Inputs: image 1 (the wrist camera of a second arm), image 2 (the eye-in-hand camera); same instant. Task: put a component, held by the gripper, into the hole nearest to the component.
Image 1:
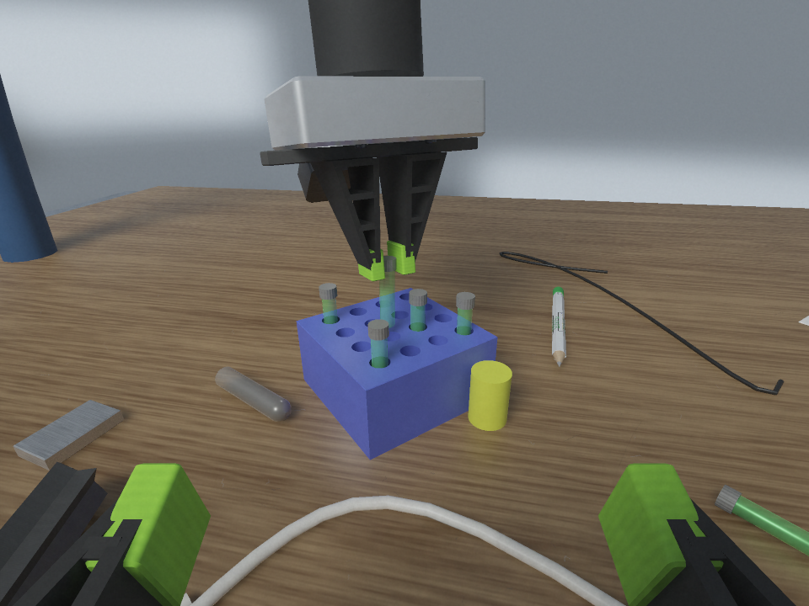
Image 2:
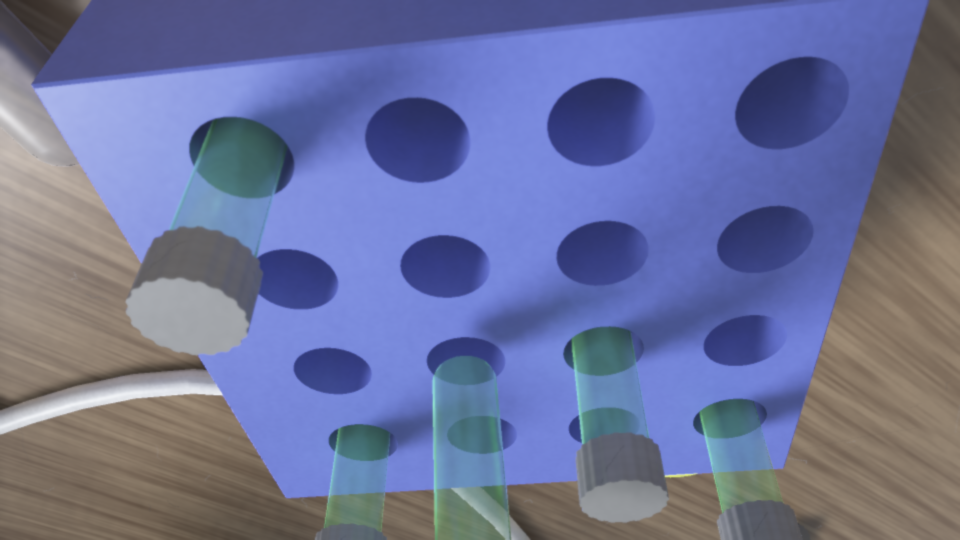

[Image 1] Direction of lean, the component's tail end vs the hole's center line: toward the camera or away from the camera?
away
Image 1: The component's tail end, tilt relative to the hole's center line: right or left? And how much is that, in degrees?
right, 1°
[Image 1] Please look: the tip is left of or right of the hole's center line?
left
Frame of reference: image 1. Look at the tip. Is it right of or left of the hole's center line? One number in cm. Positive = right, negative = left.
-0.2
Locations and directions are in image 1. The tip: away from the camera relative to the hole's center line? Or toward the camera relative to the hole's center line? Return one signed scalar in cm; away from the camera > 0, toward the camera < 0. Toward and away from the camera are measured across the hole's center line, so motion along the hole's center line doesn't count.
0.3
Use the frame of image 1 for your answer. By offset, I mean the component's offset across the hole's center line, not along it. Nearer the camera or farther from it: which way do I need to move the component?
Nearer the camera.
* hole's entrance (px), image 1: (390, 336)
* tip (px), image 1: (387, 325)
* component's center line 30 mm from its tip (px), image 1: (387, 273)
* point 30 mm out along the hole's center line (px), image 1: (389, 286)
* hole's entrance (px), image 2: (466, 362)
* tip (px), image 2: (464, 374)
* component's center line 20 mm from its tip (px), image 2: (471, 516)
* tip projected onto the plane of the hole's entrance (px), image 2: (464, 344)
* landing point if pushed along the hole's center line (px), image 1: (387, 333)
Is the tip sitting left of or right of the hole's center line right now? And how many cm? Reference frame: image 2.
0.0 cm
